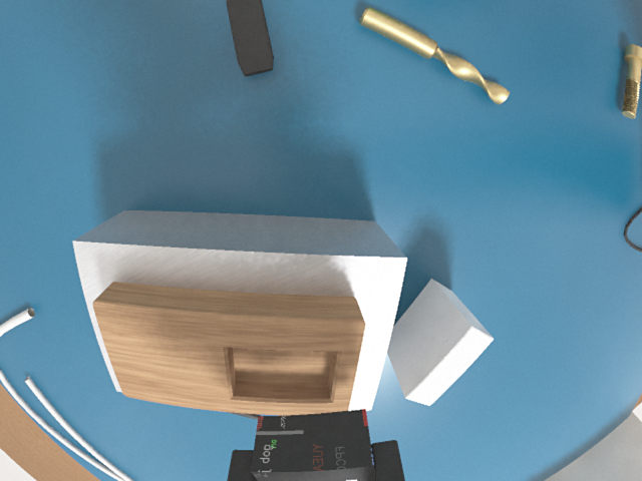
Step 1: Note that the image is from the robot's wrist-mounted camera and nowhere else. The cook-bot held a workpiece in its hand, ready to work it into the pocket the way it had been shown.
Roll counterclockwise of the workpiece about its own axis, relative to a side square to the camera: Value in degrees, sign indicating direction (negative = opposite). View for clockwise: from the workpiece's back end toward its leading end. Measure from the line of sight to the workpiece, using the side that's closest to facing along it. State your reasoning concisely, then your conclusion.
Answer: Across its leading end, its midline runs from (266, 432) to (366, 425)
Square to the camera, that would run from (265, 428) to (366, 428)
So it's rolled about 8° counterclockwise
Answer: 8
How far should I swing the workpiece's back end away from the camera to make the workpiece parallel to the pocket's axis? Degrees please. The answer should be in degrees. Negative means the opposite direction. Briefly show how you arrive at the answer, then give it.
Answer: Leading end at (315, 430)
10 mm back along its center line: (316, 455)
If it were straight, that would be at (318, 453)
The difference has a component of 1.3 px away from the camera
At about 1.5 px/mm, that's 1.3 / 1.5 = 0.9 mm
Its back end leans asin(0.9 / 10) = 5° that way, so its leading end points toward the camera
Answer: -5
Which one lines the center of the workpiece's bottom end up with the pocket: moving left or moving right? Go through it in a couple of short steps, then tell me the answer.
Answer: Leading end at (315, 430), pocket at (281, 378)
Gap along the axis ≈ 17.3 mm
Pushed straight in, it lands at (312, 394)
Its miss has a component of 30.4 px right
Scale that way ≈ 2.7 px/mm
Offset = 30.4 / 2.7 = 11.3 mm
Answer: Left
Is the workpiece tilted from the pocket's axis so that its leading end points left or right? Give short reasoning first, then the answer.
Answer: Leading end at (315, 430)
10 mm back along its center line: (316, 455)
If it were straight, that would be at (318, 453)
The difference has a component of 2.0 px left
At about 3.13 px/mm, that's 2.0 / 3.13 = 0.6 mm
Its back end leans asin(0.6 / 10) = 3° that way, so its leading end points right
Answer: Right
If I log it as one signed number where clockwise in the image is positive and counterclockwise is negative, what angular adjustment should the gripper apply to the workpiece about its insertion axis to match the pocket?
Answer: 12°
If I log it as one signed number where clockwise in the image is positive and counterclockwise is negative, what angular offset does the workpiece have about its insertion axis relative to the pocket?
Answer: -12°
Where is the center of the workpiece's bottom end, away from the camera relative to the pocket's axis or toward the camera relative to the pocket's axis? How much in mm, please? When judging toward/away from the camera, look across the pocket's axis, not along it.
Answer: Away, 9.4 mm
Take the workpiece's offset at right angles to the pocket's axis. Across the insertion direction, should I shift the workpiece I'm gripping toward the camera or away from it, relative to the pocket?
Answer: I should shift it toward the camera.
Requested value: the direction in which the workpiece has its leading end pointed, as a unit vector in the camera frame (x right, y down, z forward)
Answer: [-0.02, -0.42, 0.91]
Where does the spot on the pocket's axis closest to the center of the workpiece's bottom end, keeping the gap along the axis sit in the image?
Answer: (281, 415)
